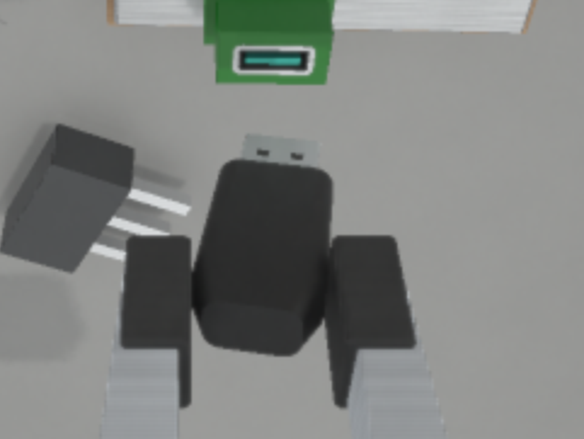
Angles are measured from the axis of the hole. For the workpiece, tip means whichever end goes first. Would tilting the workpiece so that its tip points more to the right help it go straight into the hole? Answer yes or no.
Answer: no
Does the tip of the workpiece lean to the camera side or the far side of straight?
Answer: It leans to the far side, by 19°.
